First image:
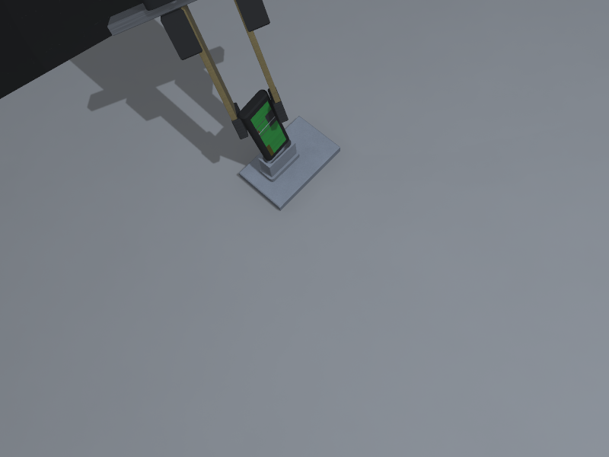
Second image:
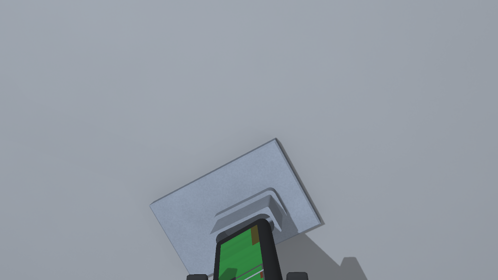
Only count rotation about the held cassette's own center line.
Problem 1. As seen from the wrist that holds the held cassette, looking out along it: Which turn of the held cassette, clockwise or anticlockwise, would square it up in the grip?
clockwise

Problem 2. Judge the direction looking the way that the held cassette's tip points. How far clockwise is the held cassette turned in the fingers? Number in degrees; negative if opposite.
-30

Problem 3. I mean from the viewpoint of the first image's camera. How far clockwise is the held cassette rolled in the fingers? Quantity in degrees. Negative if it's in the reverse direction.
-30

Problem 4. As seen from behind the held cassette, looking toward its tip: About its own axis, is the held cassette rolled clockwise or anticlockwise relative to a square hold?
anticlockwise
